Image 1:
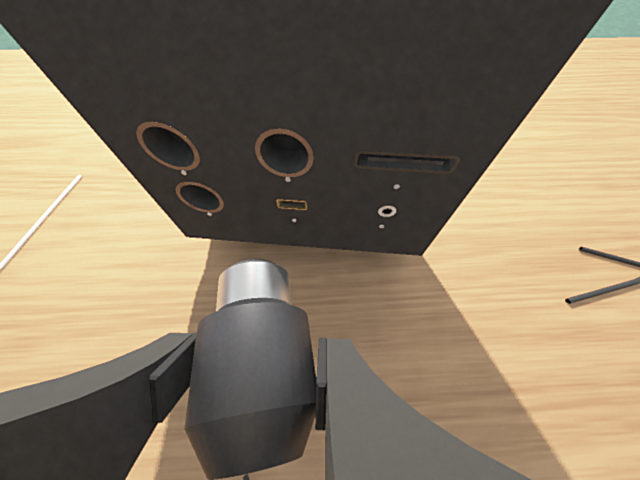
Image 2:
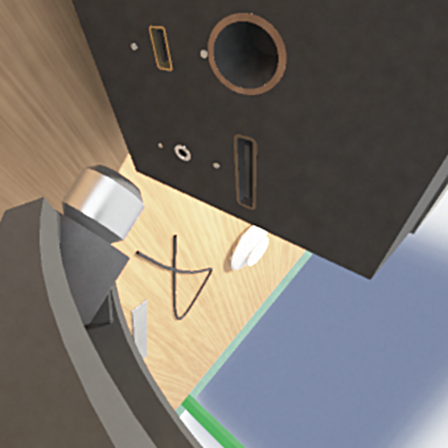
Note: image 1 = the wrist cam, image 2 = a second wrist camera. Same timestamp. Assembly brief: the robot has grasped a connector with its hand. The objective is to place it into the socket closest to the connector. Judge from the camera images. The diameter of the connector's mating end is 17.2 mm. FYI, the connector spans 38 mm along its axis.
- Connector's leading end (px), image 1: x=255, y=271
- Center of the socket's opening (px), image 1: x=284, y=155
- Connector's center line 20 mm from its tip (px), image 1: x=256, y=352
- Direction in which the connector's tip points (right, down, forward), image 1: [-0.17, -0.79, 0.59]
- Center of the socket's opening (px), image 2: x=243, y=57
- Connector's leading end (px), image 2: x=118, y=179
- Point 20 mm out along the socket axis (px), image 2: x=191, y=108
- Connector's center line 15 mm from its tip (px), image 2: x=83, y=234
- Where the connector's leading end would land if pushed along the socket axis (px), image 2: x=243, y=57
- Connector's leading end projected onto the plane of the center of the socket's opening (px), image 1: x=284, y=155
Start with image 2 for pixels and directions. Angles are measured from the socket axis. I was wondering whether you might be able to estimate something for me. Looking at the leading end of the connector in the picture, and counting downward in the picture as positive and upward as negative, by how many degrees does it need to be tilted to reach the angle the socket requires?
+14°
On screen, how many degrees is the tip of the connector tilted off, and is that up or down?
14°, up
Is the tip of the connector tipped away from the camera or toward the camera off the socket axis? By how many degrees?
Toward, 7 deg
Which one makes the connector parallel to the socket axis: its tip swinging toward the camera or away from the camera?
Away
